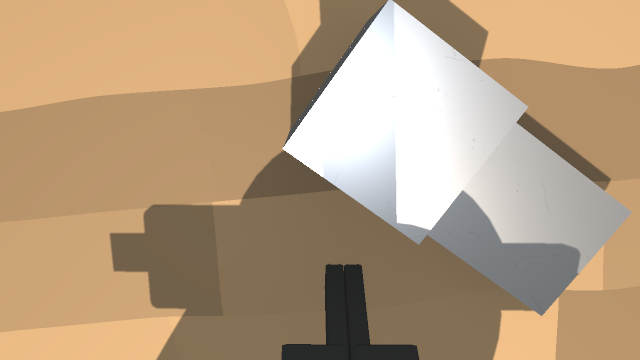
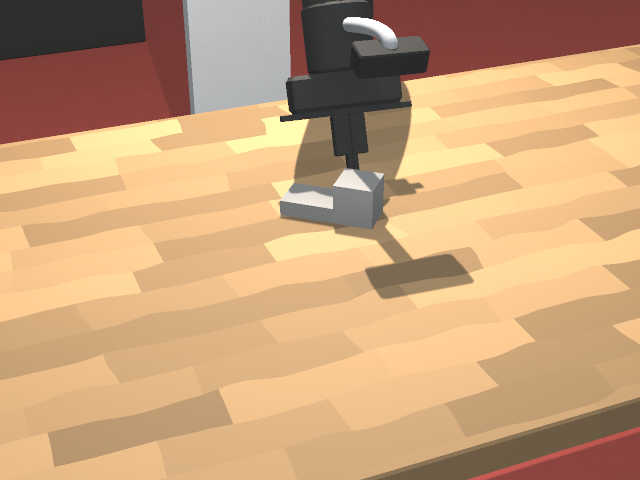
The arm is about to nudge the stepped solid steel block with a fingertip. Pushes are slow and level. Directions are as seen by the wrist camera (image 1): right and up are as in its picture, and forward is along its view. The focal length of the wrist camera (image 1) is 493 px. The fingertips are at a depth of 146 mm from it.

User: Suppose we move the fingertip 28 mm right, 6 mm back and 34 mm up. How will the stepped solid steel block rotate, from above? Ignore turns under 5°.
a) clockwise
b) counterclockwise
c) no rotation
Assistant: b
